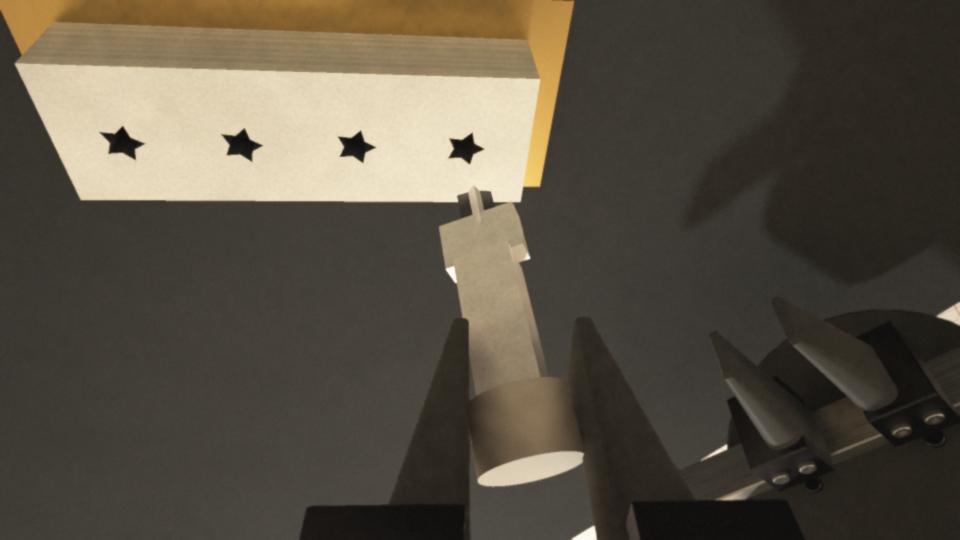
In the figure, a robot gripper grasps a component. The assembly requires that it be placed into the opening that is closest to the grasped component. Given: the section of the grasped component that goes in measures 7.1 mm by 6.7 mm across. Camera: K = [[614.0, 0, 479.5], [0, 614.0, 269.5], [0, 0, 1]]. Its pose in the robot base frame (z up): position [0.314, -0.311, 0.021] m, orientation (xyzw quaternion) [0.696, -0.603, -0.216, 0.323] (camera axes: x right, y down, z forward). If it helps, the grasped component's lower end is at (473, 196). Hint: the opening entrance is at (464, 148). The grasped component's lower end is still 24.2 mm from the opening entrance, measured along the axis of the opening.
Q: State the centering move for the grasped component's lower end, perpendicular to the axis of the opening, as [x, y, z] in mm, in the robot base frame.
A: [-4.8, -0.7, 0.0]
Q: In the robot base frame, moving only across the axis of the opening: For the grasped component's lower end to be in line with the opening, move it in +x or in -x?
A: -x
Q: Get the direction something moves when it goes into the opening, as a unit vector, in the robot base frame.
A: [0.00, 0.00, -1.00]
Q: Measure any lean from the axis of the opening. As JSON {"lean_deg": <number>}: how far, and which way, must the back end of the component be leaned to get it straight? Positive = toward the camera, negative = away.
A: {"lean_deg": 9}
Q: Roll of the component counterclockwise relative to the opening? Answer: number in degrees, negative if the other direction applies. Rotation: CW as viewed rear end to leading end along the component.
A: 24
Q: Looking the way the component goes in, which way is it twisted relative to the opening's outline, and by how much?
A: Counterclockwise, 24°
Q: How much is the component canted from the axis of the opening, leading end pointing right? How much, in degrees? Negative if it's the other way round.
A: -3
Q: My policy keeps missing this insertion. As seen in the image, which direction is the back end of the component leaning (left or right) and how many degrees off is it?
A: Right, 3 degrees
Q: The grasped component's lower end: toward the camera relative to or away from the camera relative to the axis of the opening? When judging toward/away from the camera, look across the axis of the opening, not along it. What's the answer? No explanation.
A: Toward
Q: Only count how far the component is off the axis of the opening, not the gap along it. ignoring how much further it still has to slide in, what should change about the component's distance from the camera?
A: make it farther
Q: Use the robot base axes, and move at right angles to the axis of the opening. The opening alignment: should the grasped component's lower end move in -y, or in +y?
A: -y
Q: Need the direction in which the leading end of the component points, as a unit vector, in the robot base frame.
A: [0.14, 0.10, -0.98]
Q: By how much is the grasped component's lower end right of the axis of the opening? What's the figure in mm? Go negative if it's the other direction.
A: 0.6
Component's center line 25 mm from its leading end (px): (495, 297)
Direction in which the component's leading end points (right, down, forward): [-0.16, -0.81, 0.57]
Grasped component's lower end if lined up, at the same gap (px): (473, 214)
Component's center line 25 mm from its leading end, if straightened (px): (485, 285)
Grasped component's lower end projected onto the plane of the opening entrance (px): (465, 131)
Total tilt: 10°
